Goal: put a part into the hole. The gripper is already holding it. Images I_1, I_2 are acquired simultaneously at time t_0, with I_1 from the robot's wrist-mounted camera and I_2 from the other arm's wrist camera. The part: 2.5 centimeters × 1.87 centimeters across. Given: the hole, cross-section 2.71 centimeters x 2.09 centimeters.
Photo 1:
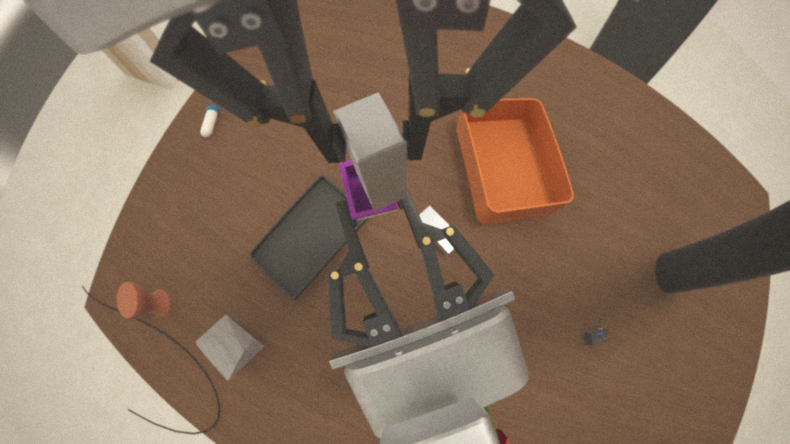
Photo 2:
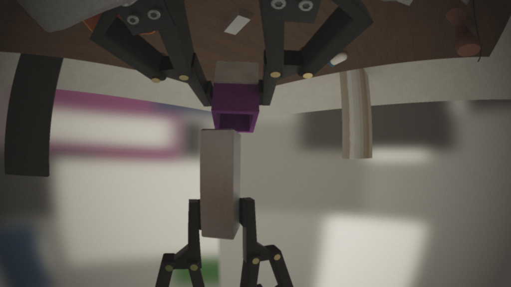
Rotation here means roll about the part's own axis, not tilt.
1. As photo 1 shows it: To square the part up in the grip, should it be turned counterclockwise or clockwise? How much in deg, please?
clockwise, 24.3 degrees
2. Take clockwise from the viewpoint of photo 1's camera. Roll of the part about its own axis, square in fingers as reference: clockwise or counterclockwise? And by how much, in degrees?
counterclockwise, 24.3 degrees
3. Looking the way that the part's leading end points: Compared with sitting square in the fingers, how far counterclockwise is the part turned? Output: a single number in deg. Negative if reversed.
24.3
